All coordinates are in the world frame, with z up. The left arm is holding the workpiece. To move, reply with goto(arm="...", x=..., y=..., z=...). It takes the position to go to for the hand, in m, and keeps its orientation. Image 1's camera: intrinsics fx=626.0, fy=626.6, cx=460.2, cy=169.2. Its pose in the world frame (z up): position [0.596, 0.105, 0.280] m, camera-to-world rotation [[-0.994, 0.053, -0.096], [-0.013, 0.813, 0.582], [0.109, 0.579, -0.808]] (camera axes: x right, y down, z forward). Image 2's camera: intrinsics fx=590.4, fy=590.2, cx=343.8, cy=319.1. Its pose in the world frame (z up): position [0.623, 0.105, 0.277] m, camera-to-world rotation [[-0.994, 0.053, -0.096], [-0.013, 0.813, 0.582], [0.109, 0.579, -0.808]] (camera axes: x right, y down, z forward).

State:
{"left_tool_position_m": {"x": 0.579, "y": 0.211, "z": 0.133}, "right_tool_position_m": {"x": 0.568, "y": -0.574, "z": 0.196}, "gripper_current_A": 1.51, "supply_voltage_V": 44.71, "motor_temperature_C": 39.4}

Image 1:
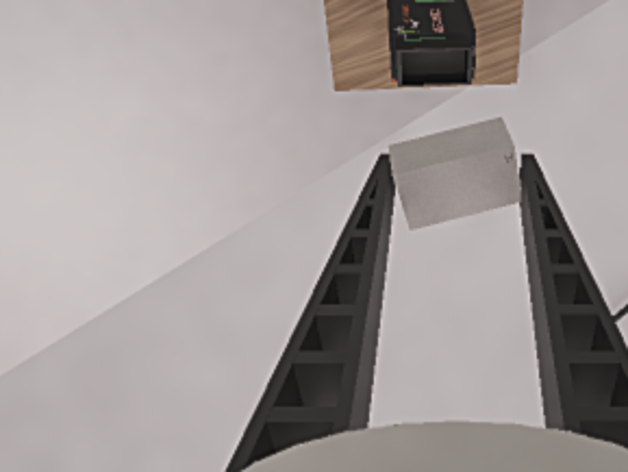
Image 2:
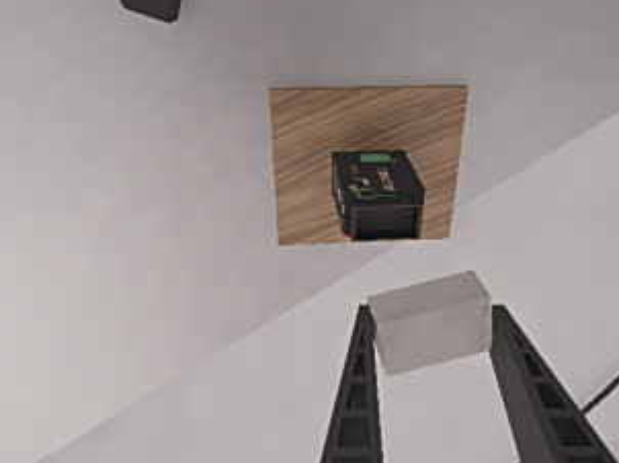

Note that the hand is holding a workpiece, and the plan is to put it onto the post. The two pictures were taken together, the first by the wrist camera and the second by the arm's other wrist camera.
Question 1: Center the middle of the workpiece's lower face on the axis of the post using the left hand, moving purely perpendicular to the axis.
goto(arm="left", x=0.579, y=0.214, z=0.133)
